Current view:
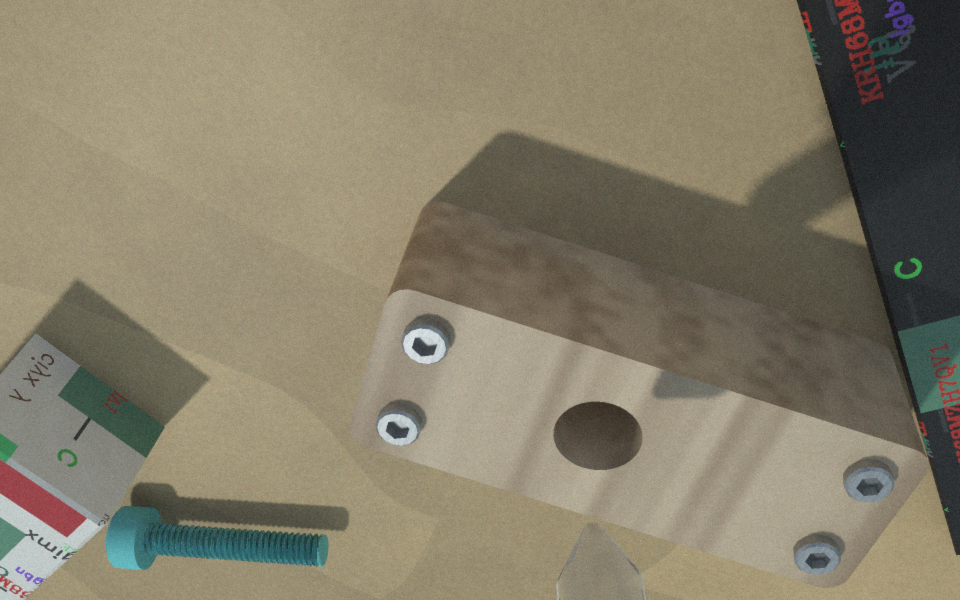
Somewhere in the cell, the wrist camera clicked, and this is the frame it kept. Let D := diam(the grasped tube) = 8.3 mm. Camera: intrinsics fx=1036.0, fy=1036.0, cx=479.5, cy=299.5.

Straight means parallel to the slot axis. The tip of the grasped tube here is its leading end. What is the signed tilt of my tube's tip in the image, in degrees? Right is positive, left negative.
-8°

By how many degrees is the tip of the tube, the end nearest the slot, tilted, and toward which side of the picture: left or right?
8° to the left

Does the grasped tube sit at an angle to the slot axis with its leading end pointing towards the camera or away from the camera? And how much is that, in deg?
away, 2°

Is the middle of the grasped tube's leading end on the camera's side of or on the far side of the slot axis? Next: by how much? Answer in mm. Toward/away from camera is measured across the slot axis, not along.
0 mm

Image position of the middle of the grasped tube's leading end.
(592, 530)

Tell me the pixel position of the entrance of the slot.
(597, 436)

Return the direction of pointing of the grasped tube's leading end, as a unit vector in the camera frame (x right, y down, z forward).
[0.00, -0.52, 0.85]

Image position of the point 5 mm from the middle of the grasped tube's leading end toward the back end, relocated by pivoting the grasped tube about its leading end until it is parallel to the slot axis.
(590, 566)

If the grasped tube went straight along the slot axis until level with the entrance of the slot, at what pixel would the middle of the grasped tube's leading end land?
(597, 435)
